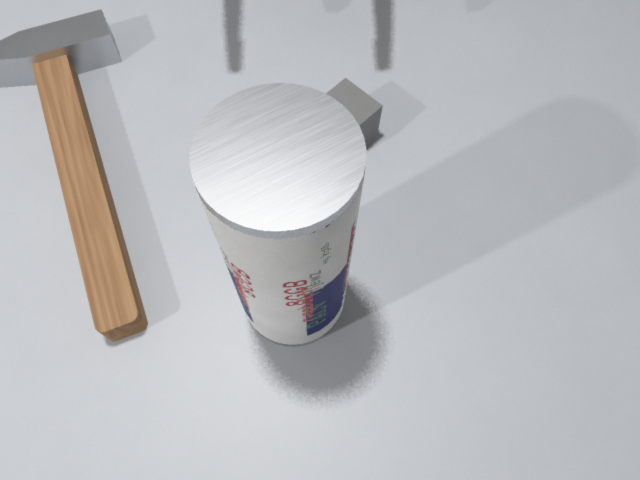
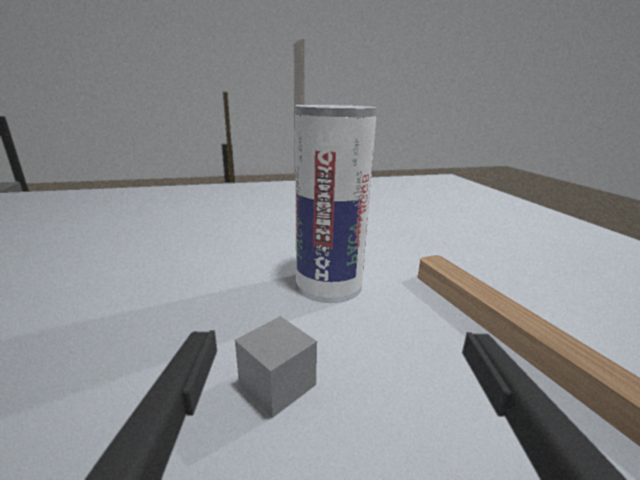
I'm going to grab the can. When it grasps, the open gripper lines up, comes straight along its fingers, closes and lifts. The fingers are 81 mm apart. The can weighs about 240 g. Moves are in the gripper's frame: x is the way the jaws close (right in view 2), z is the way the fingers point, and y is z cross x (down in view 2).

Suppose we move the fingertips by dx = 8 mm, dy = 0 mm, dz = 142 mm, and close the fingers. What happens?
It's held firmly, and lifts cleanly.

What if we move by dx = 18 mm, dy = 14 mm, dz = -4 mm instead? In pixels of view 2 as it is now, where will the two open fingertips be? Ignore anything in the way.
(271, 383) and (512, 384)

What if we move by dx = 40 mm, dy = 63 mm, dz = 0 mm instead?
(331, 468) and (531, 467)

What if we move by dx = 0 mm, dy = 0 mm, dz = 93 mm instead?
(259, 232) and (399, 234)

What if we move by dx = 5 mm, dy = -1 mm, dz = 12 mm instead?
(237, 315) and (463, 317)
